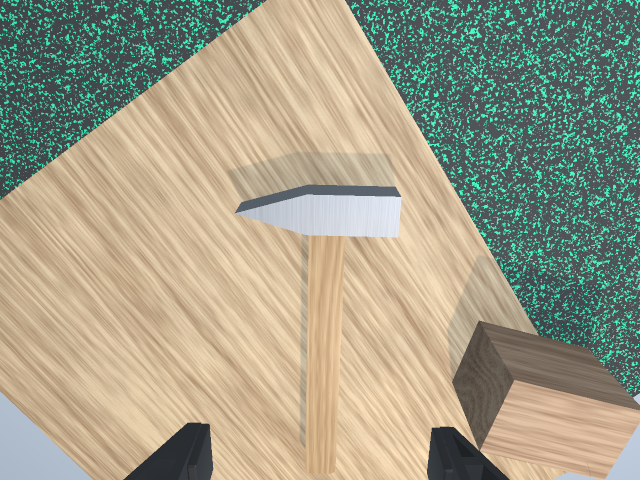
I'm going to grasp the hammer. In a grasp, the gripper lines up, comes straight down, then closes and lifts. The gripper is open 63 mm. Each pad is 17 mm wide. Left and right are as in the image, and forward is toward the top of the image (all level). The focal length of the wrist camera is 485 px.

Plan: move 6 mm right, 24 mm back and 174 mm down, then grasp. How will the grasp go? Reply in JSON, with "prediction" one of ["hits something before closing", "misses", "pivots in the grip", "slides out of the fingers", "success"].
{"prediction": "success"}
